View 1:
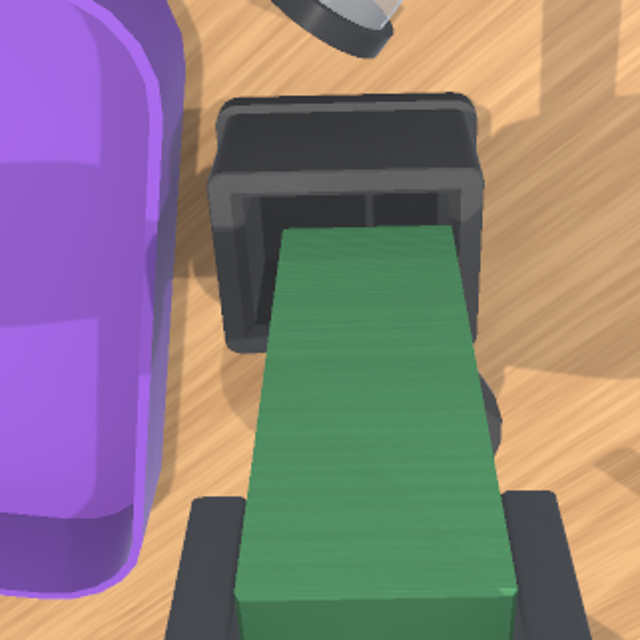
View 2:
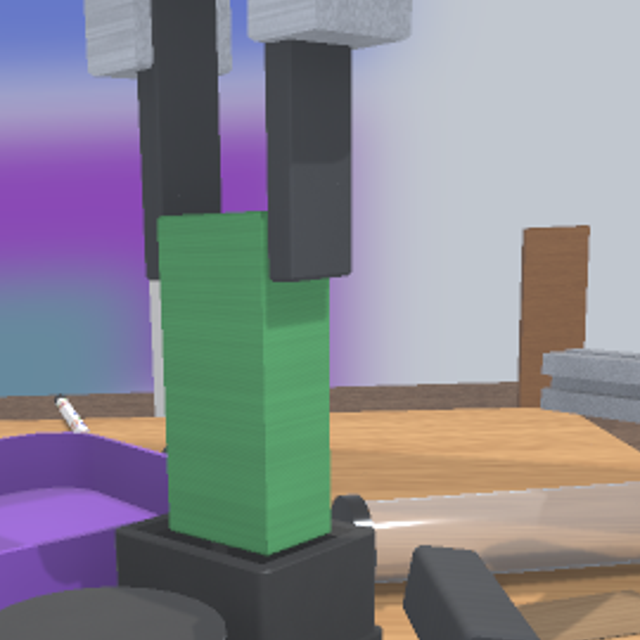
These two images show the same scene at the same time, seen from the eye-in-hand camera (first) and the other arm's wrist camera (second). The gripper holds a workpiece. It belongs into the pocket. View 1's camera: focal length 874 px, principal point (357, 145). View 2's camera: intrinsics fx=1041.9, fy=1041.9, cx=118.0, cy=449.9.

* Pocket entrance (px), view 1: (348, 267)
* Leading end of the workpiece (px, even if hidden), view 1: (368, 275)
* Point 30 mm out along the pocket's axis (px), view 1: (347, 369)
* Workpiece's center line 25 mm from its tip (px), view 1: (370, 358)
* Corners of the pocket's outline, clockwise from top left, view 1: (241, 202), (450, 197), (447, 326), (253, 330)
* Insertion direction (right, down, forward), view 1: [0.00, -0.46, 0.89]
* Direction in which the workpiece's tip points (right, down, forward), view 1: [0.00, -0.46, 0.89]
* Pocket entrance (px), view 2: (242, 529)
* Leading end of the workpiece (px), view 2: (248, 532)
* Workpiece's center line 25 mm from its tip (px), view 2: (246, 435)
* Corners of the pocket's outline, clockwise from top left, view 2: (143, 528), (226, 503), (344, 530), (261, 560)
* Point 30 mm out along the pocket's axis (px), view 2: (239, 414)
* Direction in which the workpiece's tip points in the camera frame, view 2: [0.05, 0.98, 0.21]
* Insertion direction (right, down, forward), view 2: [0.05, 0.98, 0.21]
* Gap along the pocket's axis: 0.000 m
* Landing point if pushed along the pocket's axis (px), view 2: (248, 534)
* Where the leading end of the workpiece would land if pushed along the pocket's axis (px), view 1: (368, 273)
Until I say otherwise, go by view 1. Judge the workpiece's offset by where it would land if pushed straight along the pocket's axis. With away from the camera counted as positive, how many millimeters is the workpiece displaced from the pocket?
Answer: 2 mm
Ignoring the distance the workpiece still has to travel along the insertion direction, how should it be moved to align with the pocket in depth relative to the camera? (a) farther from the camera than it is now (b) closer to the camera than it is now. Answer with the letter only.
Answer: b
